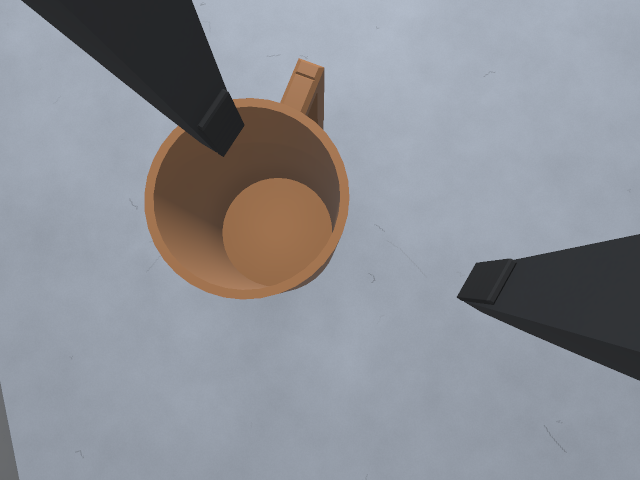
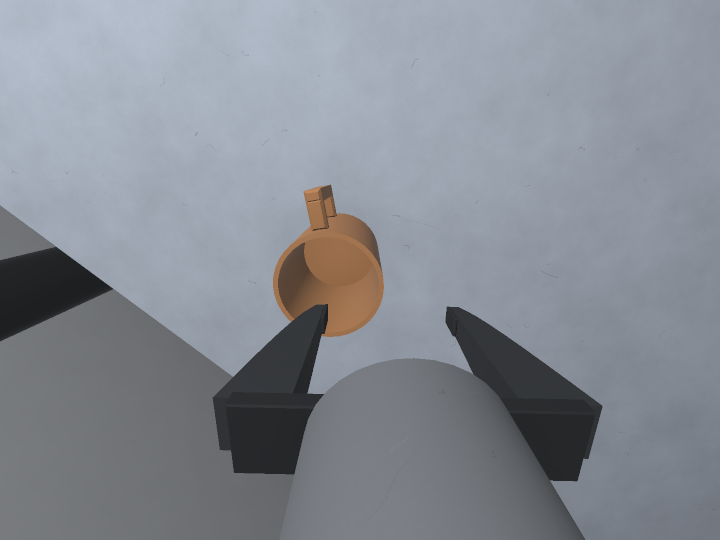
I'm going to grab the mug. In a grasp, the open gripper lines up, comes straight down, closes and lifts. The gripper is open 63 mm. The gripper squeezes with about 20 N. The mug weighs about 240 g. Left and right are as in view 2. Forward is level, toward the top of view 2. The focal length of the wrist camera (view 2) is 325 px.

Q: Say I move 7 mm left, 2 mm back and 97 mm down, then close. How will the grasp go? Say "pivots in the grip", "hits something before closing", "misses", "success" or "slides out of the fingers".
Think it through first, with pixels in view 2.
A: Open fingertips: (332, 265) and (408, 266)
Their height above the table: 60 mm
Way in: clear.
The fingers overlap it by 45 mm from their tips.
Width at the pads: 4 mm
Once gripped, the pads press on it head-on.
Weight: about 240 g
Center of mass: (334, 257), 38 mm horizontally from the middle of where it's gripped
The pads can hold that.
Answer: success

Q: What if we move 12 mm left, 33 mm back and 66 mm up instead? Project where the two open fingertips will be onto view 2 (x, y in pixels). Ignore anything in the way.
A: (280, 466) and (449, 470)

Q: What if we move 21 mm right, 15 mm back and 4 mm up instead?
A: (367, 340) and (485, 342)

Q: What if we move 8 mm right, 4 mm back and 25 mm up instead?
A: (340, 341) and (476, 343)

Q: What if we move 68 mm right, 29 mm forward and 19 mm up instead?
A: (473, 271) and (614, 274)
